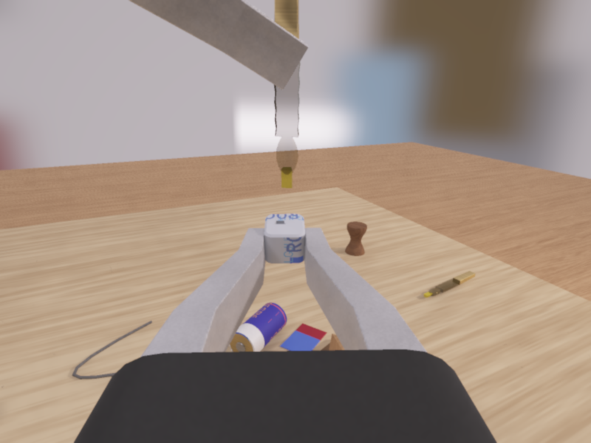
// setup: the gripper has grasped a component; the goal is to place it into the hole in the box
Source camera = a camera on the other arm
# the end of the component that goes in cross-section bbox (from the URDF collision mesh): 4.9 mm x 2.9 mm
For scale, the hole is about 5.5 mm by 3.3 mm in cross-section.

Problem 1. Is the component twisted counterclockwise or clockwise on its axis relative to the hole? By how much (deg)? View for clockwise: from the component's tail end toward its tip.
Hard to tell from this view: somewhere between 22.0° clockwise and 22.0° counterclockwise. I'd look again from closer, or from another side.
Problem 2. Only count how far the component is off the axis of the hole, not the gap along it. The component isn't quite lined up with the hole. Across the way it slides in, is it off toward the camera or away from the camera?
toward
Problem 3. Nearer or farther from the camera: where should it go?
farther
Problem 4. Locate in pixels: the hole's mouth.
(279, 222)
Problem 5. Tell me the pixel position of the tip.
(287, 186)
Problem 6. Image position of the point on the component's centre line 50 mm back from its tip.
(286, 71)
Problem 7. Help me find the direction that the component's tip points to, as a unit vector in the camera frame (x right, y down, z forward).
[-0.01, 0.87, 0.50]
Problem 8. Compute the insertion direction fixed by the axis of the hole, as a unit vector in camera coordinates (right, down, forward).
[-0.01, 0.87, 0.50]
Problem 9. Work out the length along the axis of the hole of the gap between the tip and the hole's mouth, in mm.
20.1 mm
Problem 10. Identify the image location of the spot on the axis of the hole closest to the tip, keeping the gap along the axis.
(279, 184)
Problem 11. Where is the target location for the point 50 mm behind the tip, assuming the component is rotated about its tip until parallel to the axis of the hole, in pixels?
(286, 71)
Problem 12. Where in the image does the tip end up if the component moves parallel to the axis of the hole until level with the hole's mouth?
(287, 224)
